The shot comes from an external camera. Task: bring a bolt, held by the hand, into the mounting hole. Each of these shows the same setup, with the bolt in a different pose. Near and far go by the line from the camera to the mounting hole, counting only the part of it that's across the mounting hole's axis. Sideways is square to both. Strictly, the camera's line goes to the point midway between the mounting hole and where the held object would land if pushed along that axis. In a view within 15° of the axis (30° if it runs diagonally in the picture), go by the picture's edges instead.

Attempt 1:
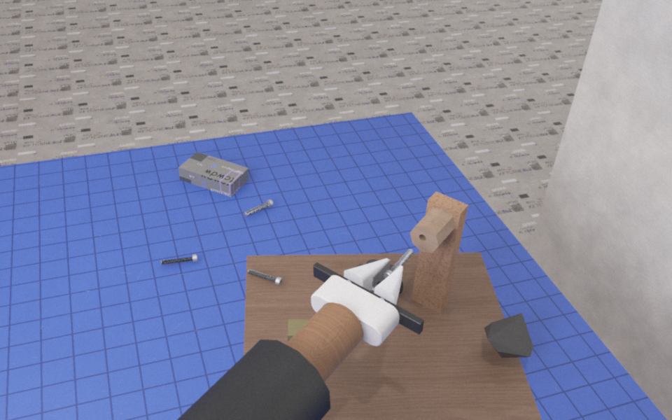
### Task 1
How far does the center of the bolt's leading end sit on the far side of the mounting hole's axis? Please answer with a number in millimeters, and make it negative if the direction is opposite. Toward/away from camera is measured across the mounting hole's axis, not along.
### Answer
-1.6

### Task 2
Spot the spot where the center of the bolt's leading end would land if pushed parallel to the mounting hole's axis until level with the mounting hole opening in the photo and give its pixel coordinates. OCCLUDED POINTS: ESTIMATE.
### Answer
(424, 237)

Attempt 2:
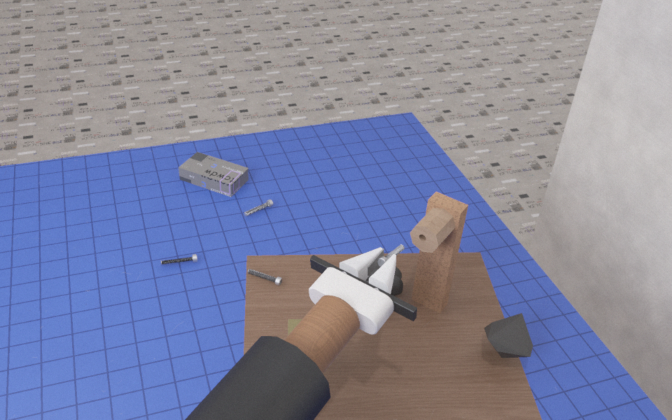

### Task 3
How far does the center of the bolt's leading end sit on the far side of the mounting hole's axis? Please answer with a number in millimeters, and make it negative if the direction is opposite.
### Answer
+20.0

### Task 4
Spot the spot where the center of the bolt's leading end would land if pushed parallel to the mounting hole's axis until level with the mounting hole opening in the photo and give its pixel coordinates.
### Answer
(406, 242)

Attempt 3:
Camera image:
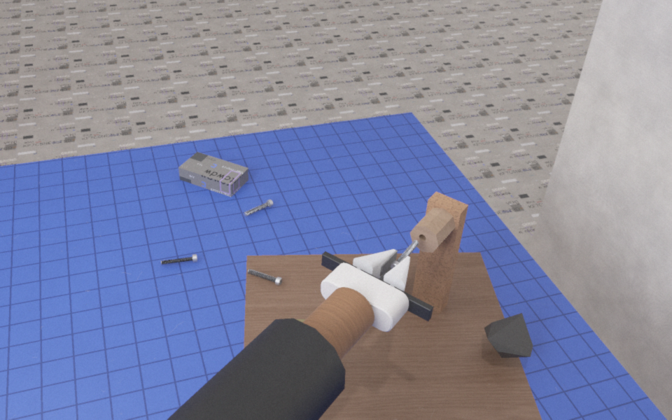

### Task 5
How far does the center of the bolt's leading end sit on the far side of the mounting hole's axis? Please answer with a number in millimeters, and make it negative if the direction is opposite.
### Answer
-0.2

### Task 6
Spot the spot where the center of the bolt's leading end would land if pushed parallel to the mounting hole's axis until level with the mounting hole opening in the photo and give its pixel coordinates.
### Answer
(421, 236)

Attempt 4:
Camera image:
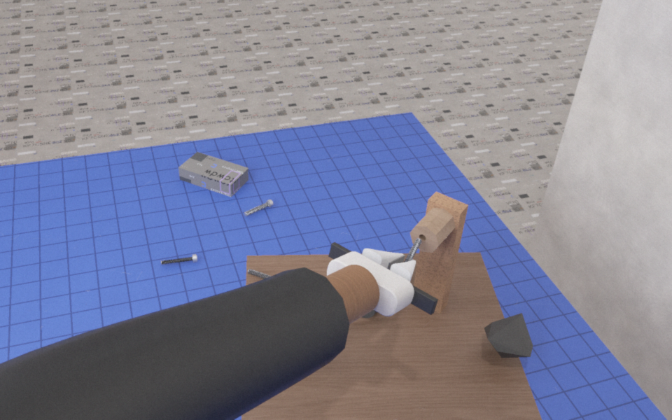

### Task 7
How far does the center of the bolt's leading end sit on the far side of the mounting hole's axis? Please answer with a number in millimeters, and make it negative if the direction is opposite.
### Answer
-1.6

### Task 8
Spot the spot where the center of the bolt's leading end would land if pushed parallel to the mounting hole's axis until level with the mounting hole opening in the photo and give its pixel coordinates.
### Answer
(422, 236)

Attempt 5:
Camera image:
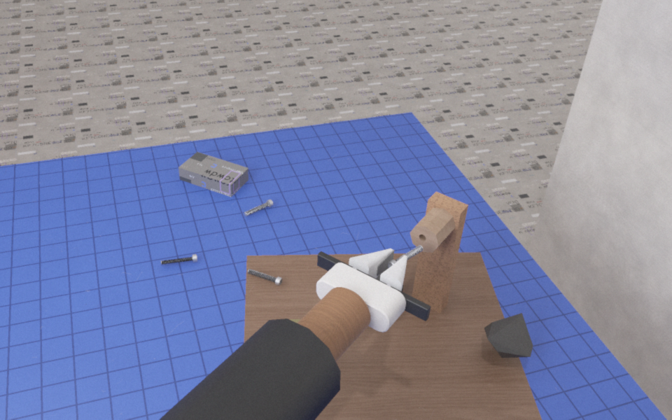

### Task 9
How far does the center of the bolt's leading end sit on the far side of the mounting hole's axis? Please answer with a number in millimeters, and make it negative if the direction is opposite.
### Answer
-8.1

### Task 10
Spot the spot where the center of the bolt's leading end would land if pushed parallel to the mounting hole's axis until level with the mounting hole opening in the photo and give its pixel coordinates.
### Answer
(430, 237)

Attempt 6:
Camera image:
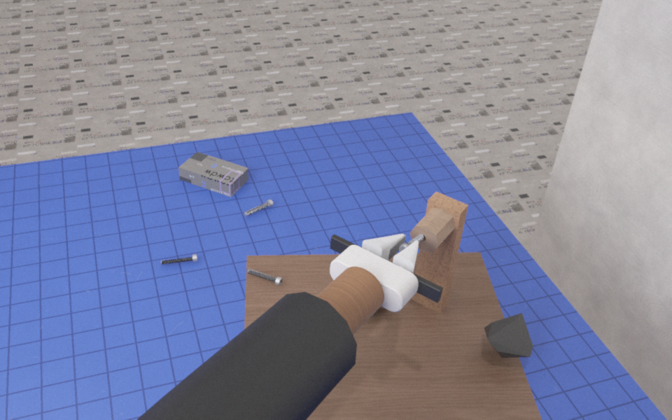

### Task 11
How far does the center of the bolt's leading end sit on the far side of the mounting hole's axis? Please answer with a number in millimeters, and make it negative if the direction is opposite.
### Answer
-0.4

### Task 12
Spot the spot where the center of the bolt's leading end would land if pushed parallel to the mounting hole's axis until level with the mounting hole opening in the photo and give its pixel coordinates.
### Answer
(421, 236)

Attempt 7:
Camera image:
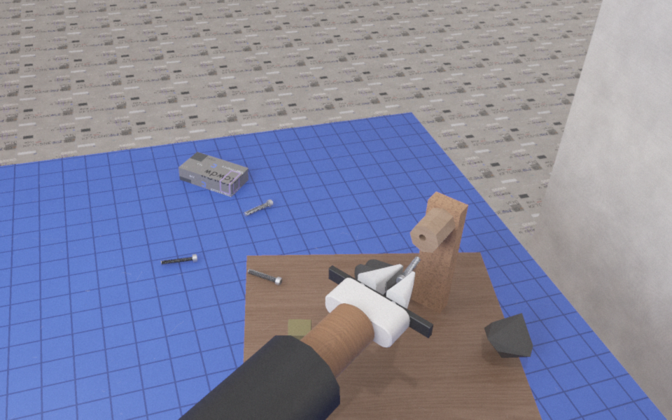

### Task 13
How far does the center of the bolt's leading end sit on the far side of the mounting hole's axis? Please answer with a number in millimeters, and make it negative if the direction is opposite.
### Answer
+18.8

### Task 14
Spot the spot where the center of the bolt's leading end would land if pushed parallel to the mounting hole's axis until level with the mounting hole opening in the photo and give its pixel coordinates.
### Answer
(421, 255)

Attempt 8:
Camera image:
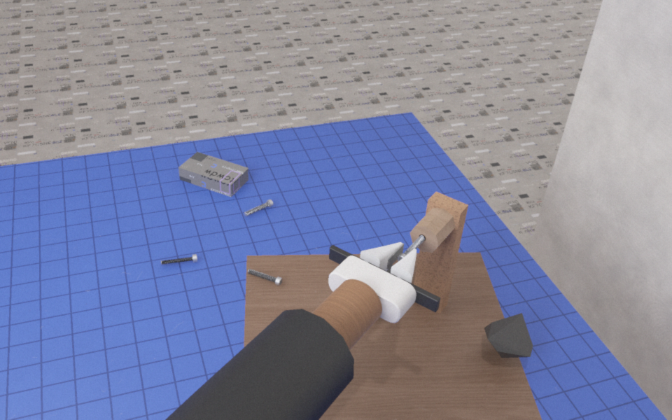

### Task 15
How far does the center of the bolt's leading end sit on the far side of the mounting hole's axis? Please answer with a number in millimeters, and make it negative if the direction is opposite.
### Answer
0.0

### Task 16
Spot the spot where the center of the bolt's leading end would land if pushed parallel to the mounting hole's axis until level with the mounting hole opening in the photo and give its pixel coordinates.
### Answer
(422, 237)
